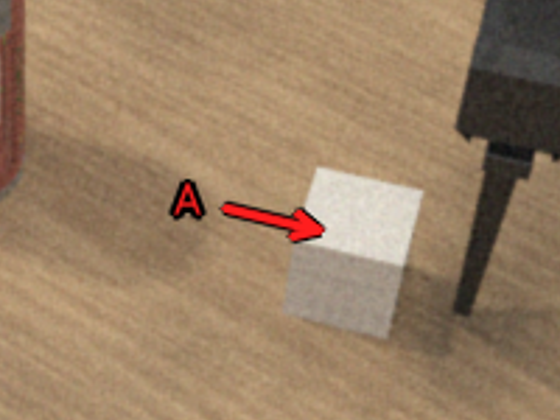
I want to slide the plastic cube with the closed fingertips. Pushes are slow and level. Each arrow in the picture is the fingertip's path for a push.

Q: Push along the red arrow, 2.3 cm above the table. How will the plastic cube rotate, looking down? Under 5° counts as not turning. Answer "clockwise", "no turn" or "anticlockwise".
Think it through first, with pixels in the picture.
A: The push goes from [226, 208] to [317, 230].
In the picture, it goes mostly right.
The center of mass is at [352, 252]. Projected to the push's height, it's at [354, 239].
The push's line passes through the center of mass.
Pushing right, through the center of mass, slides it with almost no turn.
Answer: no turn
